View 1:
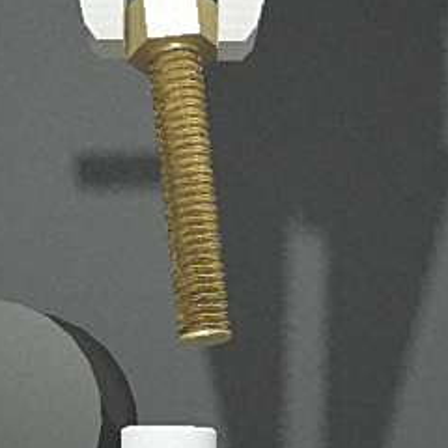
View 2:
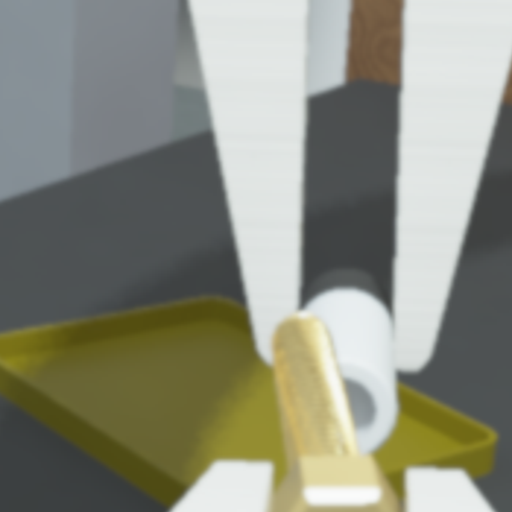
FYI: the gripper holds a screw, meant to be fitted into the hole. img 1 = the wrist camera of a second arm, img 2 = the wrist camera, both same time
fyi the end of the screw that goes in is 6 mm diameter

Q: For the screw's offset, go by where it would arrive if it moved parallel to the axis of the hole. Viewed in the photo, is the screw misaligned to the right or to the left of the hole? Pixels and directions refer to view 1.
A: Right
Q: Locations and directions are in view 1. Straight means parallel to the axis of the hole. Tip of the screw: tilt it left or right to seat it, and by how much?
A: Left by 7°
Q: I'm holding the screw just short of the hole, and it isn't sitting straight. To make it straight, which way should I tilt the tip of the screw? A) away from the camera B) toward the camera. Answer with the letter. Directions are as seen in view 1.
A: A
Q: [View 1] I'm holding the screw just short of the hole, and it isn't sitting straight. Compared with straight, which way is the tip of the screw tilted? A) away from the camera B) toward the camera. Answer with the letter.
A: B
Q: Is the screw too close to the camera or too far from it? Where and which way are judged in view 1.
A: Too close
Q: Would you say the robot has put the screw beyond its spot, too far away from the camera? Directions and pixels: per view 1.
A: No
